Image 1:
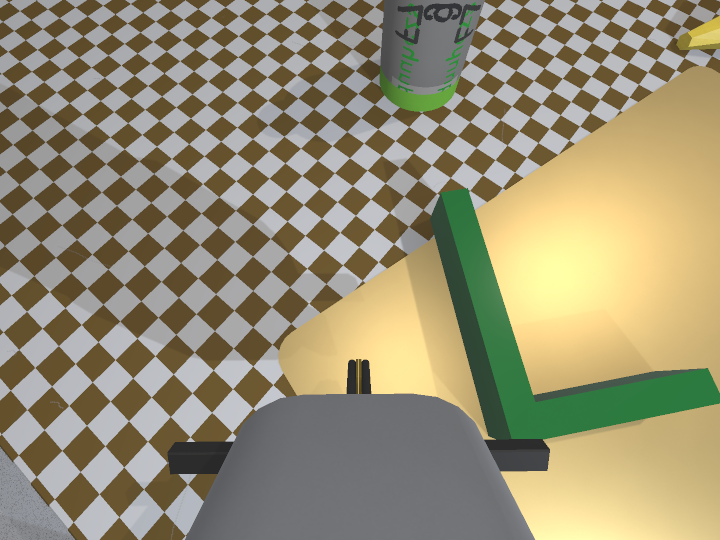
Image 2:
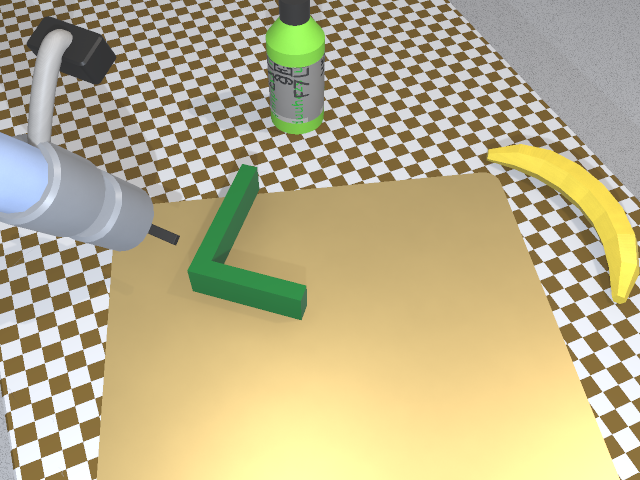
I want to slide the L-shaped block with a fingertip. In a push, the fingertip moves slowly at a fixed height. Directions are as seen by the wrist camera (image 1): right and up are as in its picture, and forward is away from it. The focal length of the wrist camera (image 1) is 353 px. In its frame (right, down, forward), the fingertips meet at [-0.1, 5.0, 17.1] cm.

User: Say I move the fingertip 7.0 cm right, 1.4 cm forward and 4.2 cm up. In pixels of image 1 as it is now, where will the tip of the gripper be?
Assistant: [492, 284]

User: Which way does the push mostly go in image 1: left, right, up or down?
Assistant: right

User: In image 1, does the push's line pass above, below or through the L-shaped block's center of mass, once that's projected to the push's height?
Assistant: Above it

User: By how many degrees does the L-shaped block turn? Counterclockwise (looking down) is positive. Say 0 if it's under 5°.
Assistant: -16

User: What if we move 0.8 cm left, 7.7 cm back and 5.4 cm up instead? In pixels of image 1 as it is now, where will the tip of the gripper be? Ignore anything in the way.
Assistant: [329, 253]
